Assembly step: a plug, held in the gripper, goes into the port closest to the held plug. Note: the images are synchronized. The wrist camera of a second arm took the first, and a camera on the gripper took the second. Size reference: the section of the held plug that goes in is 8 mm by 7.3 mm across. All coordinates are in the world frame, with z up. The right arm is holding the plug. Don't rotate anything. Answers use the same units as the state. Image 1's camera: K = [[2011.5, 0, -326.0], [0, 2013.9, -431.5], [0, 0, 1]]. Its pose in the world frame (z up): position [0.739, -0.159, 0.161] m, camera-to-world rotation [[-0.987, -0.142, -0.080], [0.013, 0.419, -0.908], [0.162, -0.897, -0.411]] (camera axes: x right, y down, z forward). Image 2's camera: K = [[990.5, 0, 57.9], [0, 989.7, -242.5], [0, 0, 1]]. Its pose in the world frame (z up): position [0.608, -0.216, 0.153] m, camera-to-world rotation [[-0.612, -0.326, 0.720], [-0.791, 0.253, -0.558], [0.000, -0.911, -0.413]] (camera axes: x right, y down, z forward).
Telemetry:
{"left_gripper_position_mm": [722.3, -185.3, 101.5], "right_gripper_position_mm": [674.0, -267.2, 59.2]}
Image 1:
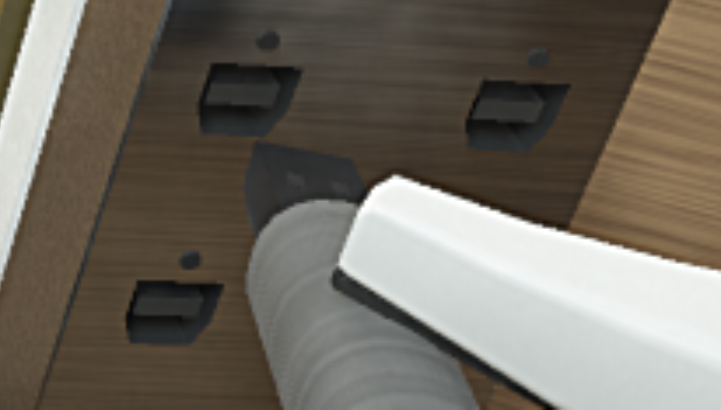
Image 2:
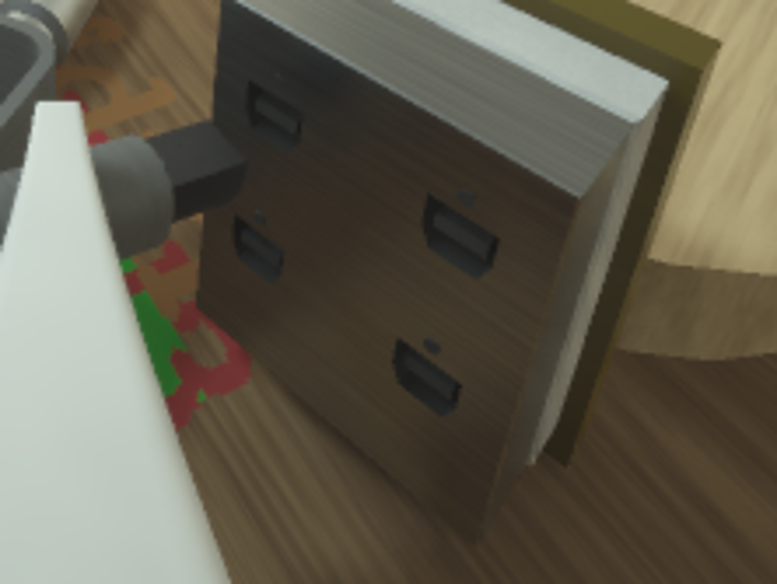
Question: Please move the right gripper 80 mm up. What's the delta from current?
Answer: [0.0, 0.0, 80.0]
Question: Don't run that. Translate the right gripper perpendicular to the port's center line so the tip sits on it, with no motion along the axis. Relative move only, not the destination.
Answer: [0.1, 0.0, 0.1]
